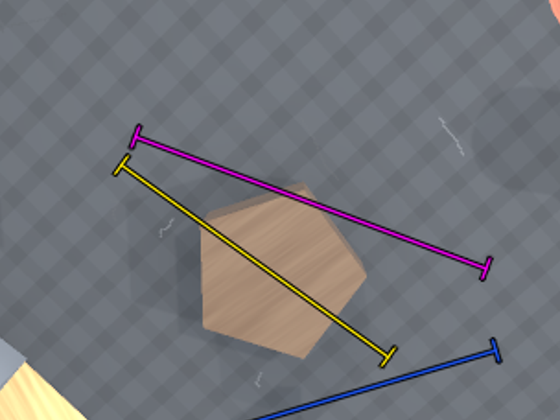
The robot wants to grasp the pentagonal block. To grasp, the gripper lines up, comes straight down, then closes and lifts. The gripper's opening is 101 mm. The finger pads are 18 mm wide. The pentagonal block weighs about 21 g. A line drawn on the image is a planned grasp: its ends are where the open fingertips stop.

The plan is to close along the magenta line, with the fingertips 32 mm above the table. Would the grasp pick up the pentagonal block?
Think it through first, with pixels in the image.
Open fingertips: (135, 136) and (486, 268)
Way in: clear.
Between the pads: nothing. They close 10 mm short of it.
Answer: No.
